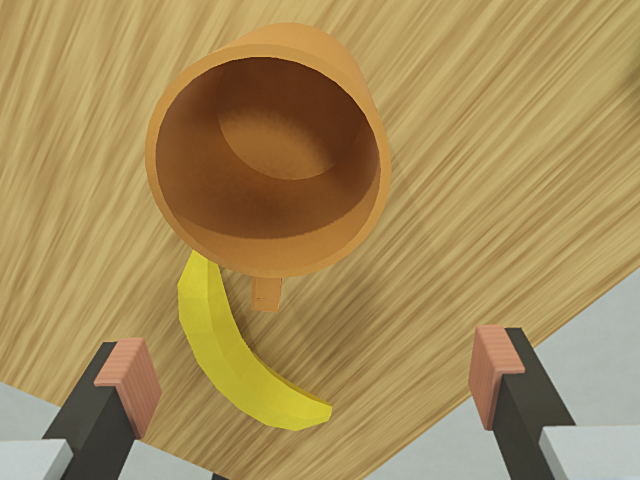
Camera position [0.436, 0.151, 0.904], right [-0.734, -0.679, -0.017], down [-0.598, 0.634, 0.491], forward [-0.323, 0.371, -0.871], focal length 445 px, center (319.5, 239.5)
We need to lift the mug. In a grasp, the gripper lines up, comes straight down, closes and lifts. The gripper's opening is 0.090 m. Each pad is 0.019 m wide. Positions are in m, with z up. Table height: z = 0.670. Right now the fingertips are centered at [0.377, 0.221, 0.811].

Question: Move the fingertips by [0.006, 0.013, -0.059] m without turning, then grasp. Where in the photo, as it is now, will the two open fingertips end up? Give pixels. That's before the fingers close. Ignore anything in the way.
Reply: [173, 268] and [393, 258]

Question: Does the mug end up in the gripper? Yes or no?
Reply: No
